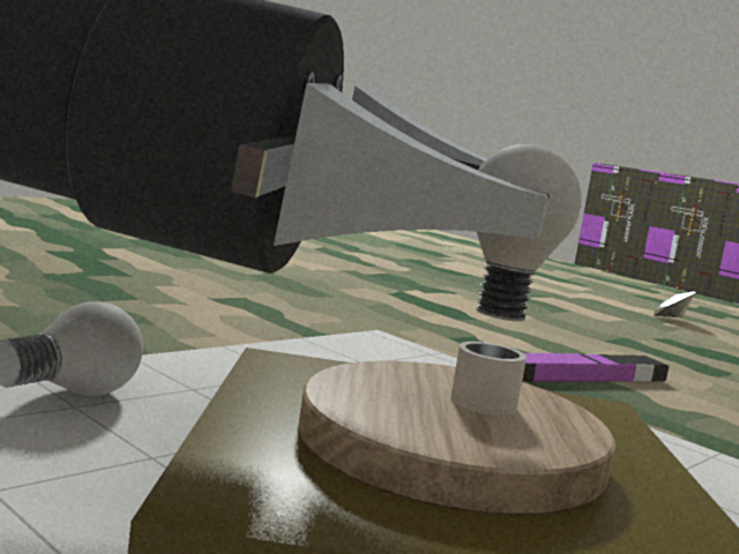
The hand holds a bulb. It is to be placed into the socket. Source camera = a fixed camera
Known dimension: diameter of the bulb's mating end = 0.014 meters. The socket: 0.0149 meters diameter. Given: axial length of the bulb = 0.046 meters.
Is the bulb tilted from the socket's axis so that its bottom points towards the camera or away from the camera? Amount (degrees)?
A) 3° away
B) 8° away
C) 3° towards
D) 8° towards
C
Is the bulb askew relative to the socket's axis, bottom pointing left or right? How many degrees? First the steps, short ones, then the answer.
Bottom at [500, 315]
30 mm back along its center line: [523, 205]
If it were straight, that would be at [519, 204]
The difference has a component of 4.1 px right
At about 3.87 px/mm, that's 4.1 / 3.87 = 1.1 mm
Its top leans asin(1.1 / 30) = 2° that way, so its bottom points left
=> Left, 2°
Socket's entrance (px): [492, 350]
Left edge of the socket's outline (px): [465, 345]
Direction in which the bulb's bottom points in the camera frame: [-0.18, 0.98, 0.12]
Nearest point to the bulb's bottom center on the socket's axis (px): [498, 314]
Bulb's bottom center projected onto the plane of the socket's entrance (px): [493, 352]
